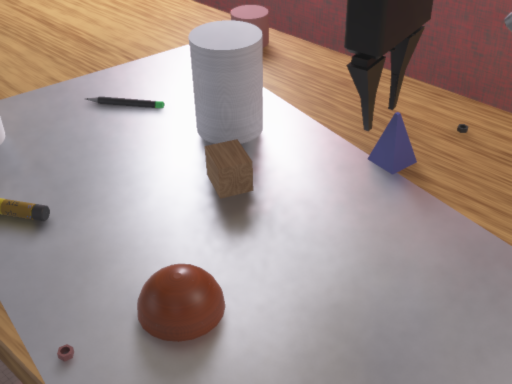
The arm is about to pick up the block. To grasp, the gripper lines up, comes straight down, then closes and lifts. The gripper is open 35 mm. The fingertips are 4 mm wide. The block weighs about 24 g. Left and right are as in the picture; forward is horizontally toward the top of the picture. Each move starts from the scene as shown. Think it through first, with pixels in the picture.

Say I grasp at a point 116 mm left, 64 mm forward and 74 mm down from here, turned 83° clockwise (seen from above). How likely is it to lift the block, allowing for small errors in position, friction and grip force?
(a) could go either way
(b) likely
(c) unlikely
Open fingertips: [222, 150] and [254, 159]
Their height above the table: 14 mm
Way in: clear.
The fingers overlap it by 17 mm from their tips.
They meet a corner or a slope.
That's too steep for friction to hold.
Answer: c

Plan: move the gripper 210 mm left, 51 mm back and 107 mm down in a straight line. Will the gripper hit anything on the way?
Path of the gripper's tip: [380, 118] to [123, 267]
Height above the table: 88 mm to -19 mm
After 199 mm, a finger hits the table at [152, 255].
Answer: Yes.

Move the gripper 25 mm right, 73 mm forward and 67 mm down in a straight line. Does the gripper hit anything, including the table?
Path of the gripper's tip: [380, 118] to [388, 142]
Height above the table: 88 mm to 21 mm
After 67 mm, a finger hits the plastic pyramid at [397, 123].
Answer: Yes

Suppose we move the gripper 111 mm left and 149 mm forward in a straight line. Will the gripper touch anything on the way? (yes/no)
Path of the gripper's tip: [380, 118] to [242, 43]
Height above the table: 88 mm to 88 mm
After 156 mm, a finger hits the plastic cylinder at [247, 46].
Answer: yes
